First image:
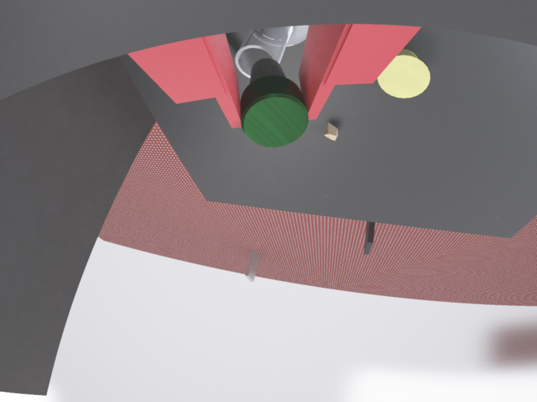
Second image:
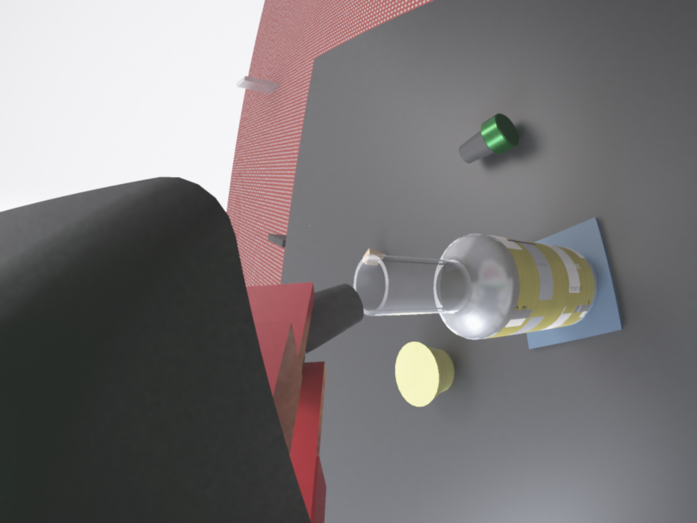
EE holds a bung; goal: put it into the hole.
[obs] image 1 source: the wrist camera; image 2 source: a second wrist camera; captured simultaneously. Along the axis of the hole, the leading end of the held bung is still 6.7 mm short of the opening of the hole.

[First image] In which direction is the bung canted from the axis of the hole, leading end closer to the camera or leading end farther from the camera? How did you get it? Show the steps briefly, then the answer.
Leading end at (266, 71)
30 mm back along its center line: (272, 105)
If it were straight, that would be at (249, 114)
The difference has a component of 13.1 px closer to the camera
At about 1.68 px/mm, that's 13.1 / 1.68 = 7.8 mm
Its rear end leans asin(7.8 / 30) = 15° that way, so its leading end points farther from the camera
Final answer: Farther
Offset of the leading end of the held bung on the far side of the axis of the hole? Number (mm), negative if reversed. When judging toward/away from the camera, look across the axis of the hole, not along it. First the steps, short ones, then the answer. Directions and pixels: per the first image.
The first image: leading end at (266, 71), hole at (256, 63)
The second image: leading end at (350, 303), hole at (369, 285)
Let g be the gap along the axis, d the offset away from the first image's camera, and s the offset to the right in the first image
s ≈ 6.2 mm
In the first image it looks 1.8 mm out along the axis: 0.63 g + 0.78 d - 0.02 s = 1.8
In the second image it looks 6.5 mm across the axis (down is positive): -0.68 d + 0.73 s = 6.5
Solving: g = 6.6 mm, d = -2.9 mm
Final answer: -2.9
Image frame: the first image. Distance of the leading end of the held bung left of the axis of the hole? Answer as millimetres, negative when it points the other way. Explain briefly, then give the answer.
Leading end at (266, 71), hole at (256, 63)
Gap along the axis ≈ 6.7 mm
Pushed straight in, it lands at (269, 63)
Its miss has a component of 12.5 px right
Scale that way ≈ 2.02 px/mm
Offset = 12.5 / 2.02 = 6.2 mm
Final answer: -6.2
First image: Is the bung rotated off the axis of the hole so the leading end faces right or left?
Left
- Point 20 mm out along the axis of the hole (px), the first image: (244, 88)
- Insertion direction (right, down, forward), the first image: [0.22, -0.86, 0.46]
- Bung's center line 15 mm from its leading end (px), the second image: (315, 318)
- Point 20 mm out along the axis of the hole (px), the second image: (320, 284)
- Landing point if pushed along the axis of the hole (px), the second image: (366, 302)
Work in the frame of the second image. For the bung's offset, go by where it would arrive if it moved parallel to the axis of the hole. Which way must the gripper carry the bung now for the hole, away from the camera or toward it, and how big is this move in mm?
Toward the camera, 2.3 mm.
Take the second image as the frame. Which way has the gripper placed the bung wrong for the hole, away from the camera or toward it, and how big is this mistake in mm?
Away from the camera, 2.3 mm.
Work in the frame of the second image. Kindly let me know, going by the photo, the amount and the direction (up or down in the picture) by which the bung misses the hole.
Down, 6.4 mm
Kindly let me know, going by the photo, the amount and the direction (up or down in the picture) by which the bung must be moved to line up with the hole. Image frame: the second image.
Up, 6.4 mm
